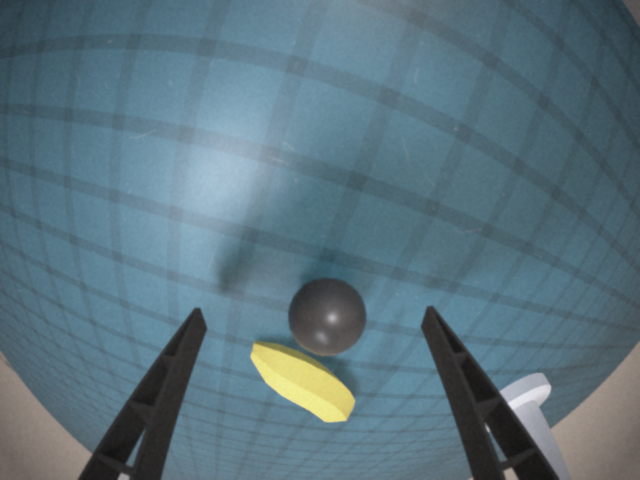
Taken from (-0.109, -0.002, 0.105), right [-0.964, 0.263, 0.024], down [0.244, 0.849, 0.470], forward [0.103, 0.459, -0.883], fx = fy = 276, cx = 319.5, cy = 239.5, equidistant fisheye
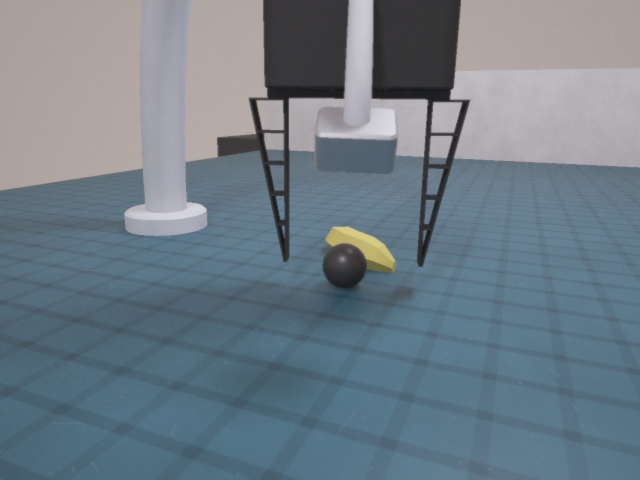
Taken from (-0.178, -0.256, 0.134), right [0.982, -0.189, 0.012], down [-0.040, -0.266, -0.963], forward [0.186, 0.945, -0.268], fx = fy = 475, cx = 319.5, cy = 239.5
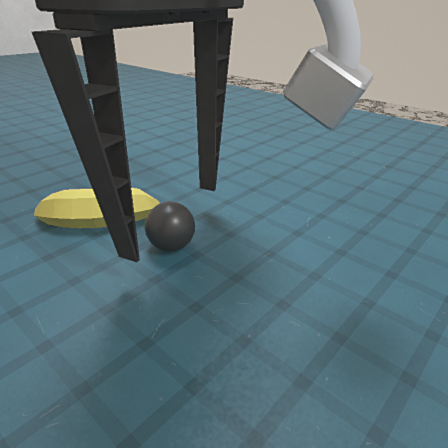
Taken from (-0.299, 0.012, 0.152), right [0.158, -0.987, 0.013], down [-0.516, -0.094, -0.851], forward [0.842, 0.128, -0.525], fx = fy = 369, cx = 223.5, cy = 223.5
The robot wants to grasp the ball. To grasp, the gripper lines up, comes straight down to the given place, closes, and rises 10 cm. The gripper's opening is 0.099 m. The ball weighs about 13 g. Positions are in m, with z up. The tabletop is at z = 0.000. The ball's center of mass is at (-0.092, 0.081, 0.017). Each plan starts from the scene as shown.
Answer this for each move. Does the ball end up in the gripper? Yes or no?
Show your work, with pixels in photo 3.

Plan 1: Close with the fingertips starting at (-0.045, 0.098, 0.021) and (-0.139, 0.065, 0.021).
Open fingertips: (166, 189) and (174, 266)
Their height above the table: 0.021 m
Way in: clear.
The fingers overlap it by 0.014 m from their tips.
Width at the pads: 0.032 m
Once gripped, the pads press on it about 10° from head-on.
Weight: about 13 g
Center of mass: (170, 226), 0.000 m horizontally from the middle of where it's gripped
The pads can hold that.
Answer: Yes

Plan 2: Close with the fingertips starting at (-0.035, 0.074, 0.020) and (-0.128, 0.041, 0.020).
Open fingertips: (198, 187) and (219, 260)
Their height above the table: 0.020 m
Way in: clear.
Between the pads: nothing. They close 0.003 m to the side of it.
Answer: No
